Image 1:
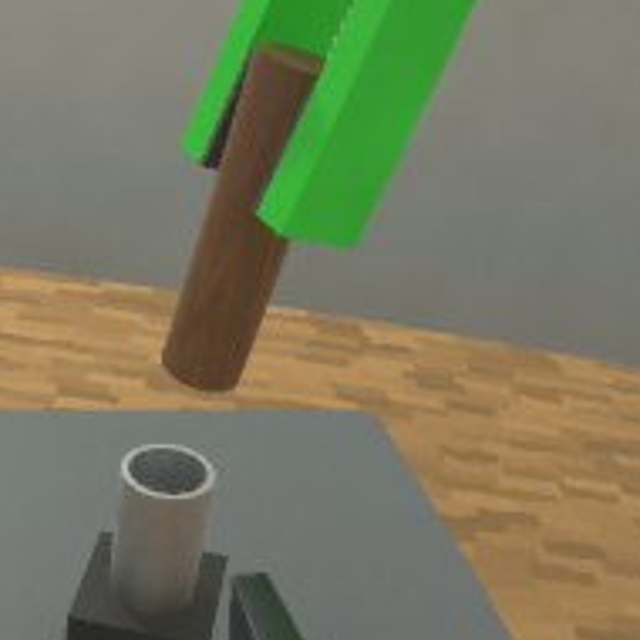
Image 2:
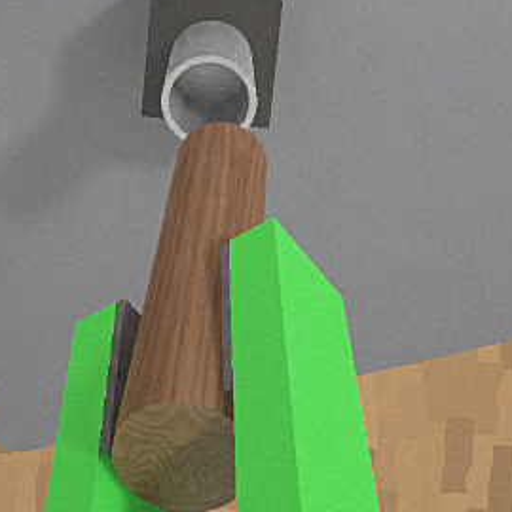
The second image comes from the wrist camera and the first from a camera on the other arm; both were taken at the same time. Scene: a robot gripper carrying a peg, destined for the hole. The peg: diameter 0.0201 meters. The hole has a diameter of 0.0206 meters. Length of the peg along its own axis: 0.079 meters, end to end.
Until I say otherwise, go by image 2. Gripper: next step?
Swing the peg's tail end 4° right and 9° toward the camera, pivoting on its leading end. Shift the peg 3 mm left and 5 mm toward the camera. Then push it straight in.
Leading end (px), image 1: [200, 367]
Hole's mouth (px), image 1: [168, 470]
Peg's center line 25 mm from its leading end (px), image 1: [230, 279]
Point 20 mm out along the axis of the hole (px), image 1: [177, 403]
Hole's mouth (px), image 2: [209, 101]
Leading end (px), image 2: [222, 162]
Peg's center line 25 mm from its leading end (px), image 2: [213, 229]
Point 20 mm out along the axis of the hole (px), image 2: [207, 128]
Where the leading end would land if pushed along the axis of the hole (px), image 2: [222, 119]
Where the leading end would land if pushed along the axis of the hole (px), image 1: [186, 465]
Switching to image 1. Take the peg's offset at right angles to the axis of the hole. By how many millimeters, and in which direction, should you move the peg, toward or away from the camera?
3 mm toward the camera
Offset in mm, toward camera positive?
-3 mm
